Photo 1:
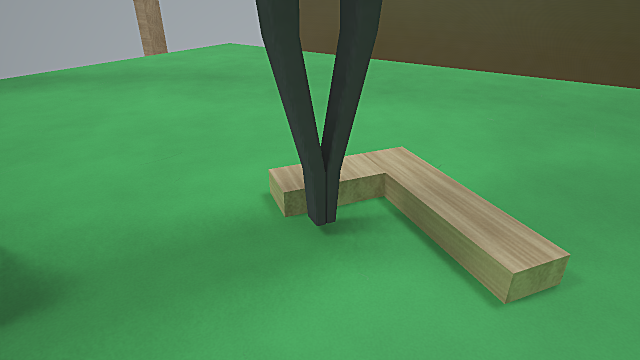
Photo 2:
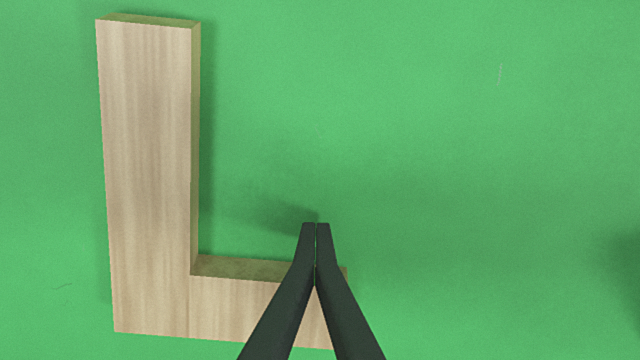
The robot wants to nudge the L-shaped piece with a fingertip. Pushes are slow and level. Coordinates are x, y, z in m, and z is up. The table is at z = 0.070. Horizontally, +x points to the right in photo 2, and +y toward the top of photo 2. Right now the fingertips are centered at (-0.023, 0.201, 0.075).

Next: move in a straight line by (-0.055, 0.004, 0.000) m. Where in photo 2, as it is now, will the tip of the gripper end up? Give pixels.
(138, 223)

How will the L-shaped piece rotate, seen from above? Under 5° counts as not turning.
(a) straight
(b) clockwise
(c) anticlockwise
a

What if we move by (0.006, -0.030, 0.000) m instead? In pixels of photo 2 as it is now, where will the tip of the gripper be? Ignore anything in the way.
(333, 313)
